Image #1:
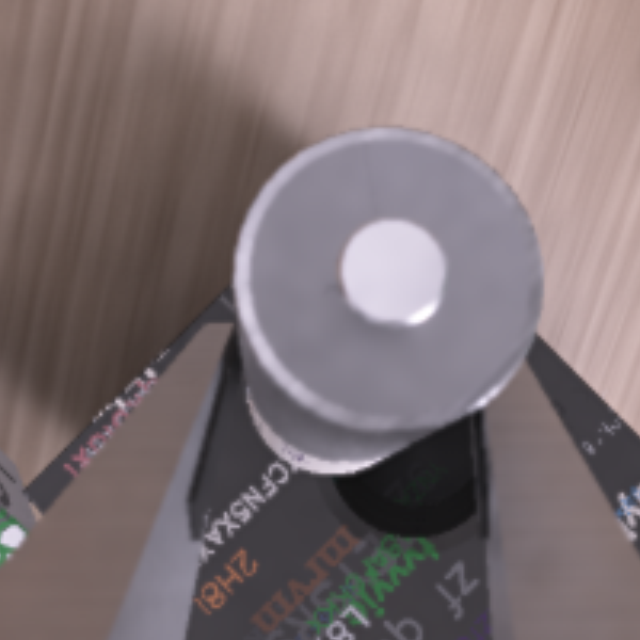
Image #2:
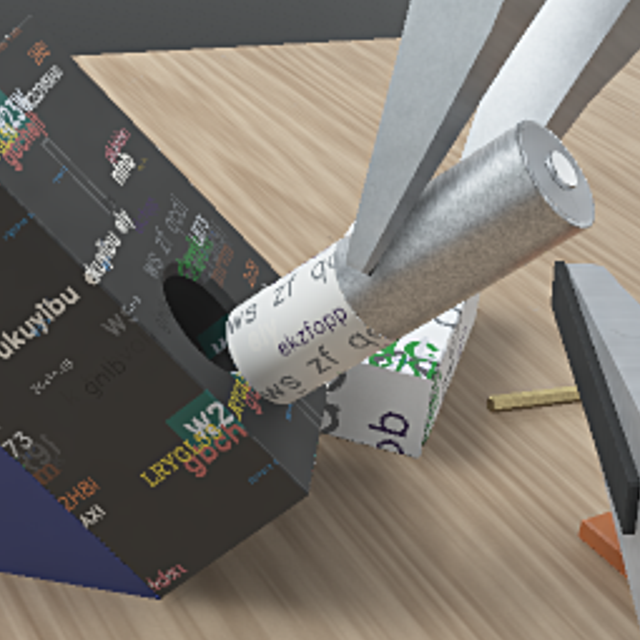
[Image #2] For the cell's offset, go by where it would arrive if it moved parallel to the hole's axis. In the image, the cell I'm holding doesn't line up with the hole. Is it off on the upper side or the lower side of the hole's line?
lower
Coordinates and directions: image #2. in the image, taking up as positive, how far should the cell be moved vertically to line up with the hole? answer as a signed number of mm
+11.8 mm
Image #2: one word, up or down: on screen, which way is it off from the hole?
down
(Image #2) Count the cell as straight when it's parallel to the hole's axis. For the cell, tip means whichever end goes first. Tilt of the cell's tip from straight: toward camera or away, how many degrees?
Away, 11°
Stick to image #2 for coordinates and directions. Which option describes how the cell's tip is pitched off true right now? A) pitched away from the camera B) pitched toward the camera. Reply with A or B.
A
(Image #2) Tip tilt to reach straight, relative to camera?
11° toward the camera.
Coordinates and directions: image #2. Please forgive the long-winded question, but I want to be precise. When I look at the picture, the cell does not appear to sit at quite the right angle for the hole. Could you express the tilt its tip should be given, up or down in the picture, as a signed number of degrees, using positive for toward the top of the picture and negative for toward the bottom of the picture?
-4°
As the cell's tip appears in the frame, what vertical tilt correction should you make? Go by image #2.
Tip tilted down
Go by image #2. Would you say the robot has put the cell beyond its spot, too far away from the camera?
Yes
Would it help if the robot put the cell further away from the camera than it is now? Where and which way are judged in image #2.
No
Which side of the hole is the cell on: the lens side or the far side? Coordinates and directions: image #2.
the far side
